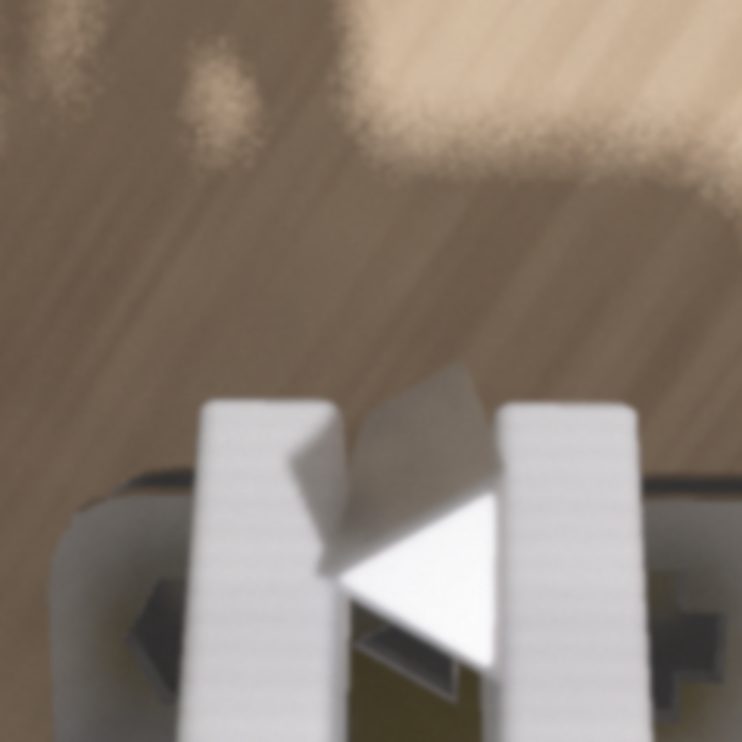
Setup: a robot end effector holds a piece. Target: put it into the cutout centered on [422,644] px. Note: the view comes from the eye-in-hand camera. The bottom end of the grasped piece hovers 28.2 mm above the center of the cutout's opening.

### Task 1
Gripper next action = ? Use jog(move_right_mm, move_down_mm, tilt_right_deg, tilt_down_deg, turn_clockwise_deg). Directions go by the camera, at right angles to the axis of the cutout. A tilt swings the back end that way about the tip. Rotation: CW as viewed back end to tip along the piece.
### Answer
jog(-0.7, 33.1, 0, 0, 0)
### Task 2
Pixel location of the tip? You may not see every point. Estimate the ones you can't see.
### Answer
(429, 412)
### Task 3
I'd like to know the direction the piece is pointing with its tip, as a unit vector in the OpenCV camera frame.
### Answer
[0.01, -0.21, 0.98]
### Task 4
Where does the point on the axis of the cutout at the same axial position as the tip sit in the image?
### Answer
(422, 713)
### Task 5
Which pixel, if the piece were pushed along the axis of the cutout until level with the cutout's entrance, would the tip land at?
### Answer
(428, 387)
